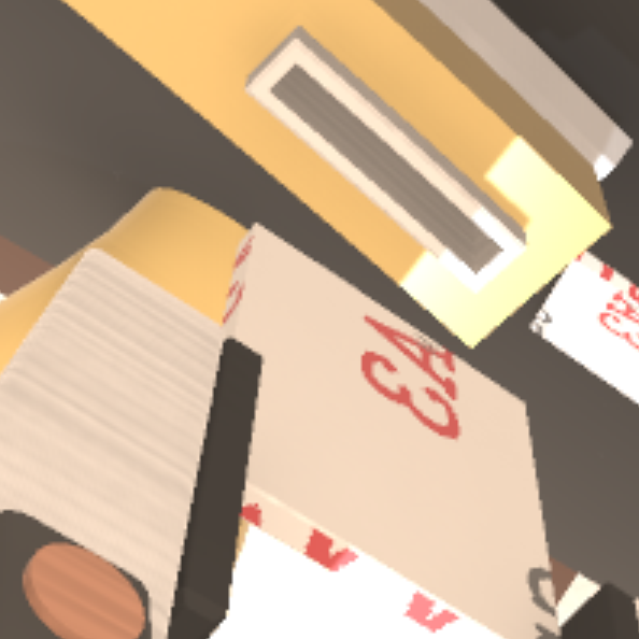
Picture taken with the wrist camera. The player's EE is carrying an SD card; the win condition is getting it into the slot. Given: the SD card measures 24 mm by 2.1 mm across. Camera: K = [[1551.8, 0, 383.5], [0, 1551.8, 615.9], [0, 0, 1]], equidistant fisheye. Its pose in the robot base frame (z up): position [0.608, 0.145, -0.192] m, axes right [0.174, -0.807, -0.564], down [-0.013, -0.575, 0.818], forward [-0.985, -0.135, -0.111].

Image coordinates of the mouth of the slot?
(389, 171)
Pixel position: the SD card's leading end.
(385, 323)
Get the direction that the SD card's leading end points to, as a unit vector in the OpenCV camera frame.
[0.00, -0.60, 0.80]
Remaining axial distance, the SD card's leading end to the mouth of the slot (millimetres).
29.5 mm
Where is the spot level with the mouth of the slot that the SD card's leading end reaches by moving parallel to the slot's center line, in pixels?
(389, 172)
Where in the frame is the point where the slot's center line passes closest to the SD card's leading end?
(385, 322)
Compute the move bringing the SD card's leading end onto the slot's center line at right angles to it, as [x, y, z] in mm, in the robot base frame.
[0.1, 0.1, -0.1]
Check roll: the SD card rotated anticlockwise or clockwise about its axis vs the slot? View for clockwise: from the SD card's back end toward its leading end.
anticlockwise
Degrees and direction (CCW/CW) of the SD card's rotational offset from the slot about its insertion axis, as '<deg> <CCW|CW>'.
7 CCW
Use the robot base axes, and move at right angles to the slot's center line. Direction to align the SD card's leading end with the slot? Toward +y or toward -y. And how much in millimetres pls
+y, 0.1 mm
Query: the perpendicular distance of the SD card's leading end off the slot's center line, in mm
0.2 mm
